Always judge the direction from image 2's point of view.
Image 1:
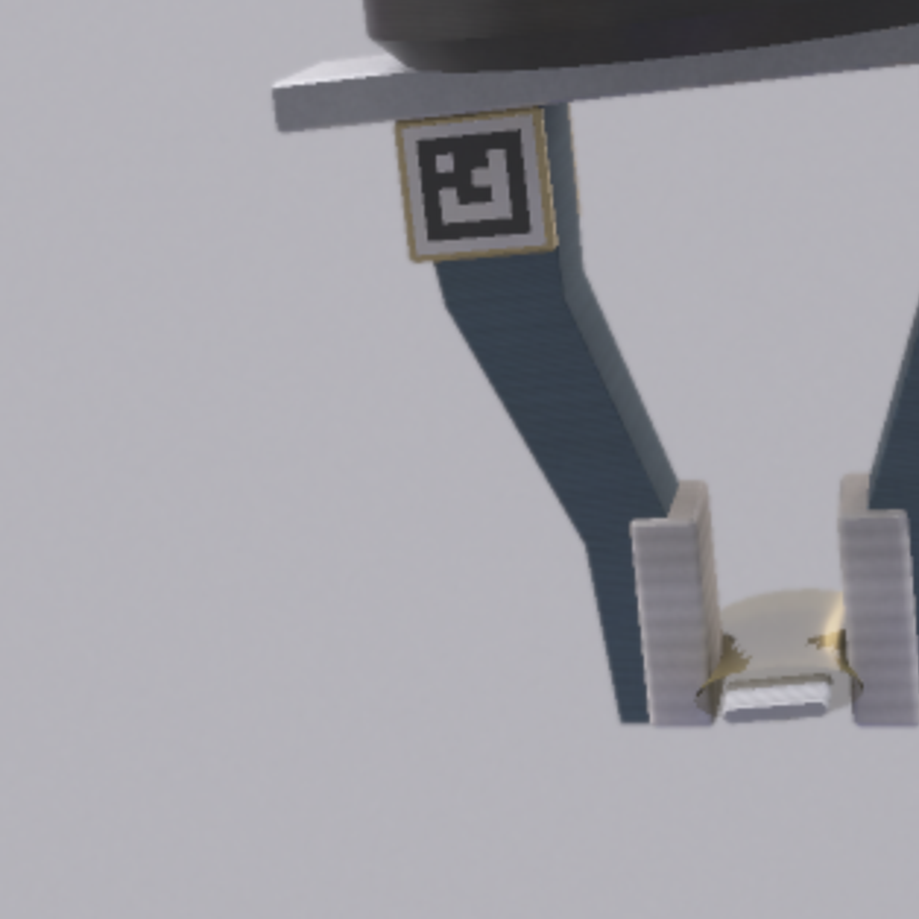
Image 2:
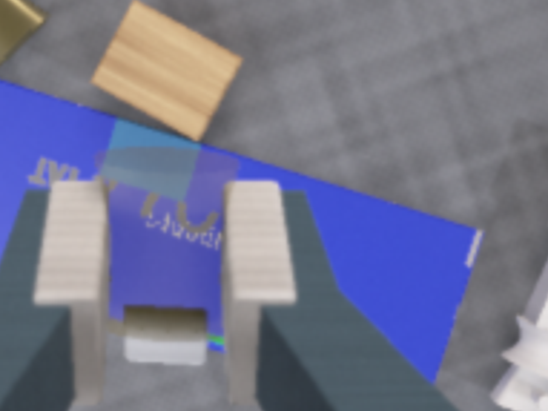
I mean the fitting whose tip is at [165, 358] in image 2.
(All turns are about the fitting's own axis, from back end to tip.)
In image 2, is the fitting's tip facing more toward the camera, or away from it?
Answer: away
